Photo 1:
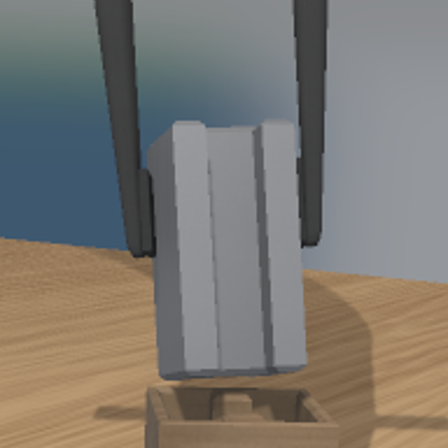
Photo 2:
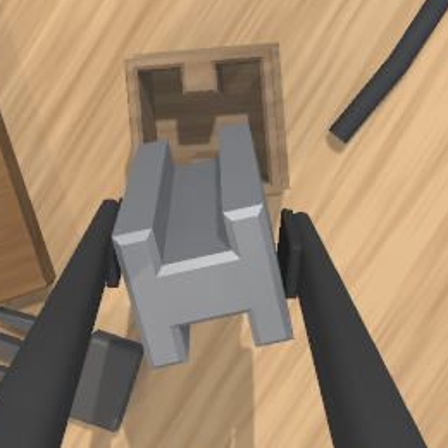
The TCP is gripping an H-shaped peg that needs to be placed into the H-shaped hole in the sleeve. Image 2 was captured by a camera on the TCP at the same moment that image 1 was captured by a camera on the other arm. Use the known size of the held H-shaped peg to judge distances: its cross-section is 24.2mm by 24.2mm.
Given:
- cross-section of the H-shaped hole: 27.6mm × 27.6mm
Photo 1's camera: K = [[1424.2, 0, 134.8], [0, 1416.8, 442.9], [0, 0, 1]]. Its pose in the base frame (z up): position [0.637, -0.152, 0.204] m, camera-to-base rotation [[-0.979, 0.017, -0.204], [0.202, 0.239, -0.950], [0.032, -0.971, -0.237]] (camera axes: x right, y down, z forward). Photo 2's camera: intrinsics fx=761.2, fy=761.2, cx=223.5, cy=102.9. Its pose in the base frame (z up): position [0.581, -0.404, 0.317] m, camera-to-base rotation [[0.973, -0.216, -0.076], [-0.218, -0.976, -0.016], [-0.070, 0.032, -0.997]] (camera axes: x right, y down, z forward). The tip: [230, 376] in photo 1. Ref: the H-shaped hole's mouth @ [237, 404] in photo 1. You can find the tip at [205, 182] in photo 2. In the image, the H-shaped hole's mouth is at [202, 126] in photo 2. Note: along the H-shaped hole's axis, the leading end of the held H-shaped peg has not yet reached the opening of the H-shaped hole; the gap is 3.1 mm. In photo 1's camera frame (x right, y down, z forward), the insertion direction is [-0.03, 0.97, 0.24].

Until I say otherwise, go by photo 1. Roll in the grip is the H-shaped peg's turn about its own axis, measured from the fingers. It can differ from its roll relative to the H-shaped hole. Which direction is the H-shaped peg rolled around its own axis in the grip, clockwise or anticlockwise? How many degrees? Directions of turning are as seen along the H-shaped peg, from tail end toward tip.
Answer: 17° anticlockwise

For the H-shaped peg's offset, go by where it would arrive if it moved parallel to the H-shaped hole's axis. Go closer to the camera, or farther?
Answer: Closer.

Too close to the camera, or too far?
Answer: Too far.

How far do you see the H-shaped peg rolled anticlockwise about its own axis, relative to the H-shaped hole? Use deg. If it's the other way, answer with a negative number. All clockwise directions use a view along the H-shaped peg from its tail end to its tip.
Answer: +8

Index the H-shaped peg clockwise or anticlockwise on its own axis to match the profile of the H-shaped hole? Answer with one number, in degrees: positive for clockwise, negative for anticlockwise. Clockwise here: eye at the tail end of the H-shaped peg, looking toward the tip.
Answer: +8

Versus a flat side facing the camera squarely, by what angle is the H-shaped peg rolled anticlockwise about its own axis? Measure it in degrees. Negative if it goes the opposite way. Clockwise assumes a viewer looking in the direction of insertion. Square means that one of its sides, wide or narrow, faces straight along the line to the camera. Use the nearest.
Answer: +15

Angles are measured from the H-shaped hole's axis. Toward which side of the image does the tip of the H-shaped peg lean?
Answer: Right

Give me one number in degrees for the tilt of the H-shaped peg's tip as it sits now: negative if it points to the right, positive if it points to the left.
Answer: -6°

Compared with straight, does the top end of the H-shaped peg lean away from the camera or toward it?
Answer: away

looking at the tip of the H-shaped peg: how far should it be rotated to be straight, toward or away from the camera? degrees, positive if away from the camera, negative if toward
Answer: +12°
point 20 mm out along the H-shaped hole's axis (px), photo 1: [243, 301]
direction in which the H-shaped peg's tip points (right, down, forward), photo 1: [0.05, 1.00, 0.02]
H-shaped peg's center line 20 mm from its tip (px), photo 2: [205, 219]
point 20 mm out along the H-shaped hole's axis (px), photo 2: [192, 133]
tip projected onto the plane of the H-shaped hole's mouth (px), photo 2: [207, 180]
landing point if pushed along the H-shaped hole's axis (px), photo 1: [229, 391]

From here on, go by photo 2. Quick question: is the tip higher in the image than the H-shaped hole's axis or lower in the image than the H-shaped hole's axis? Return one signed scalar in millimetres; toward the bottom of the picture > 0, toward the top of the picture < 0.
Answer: +12.1

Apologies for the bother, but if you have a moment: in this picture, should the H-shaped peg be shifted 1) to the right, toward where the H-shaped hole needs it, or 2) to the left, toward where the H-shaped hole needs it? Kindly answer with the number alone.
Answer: 2

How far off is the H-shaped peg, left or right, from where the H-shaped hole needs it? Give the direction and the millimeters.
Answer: 1.0 mm right

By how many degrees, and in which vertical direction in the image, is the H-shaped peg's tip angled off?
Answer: 13° up

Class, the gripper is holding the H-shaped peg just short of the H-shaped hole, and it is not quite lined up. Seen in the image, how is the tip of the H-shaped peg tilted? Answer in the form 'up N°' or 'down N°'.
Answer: up 13°
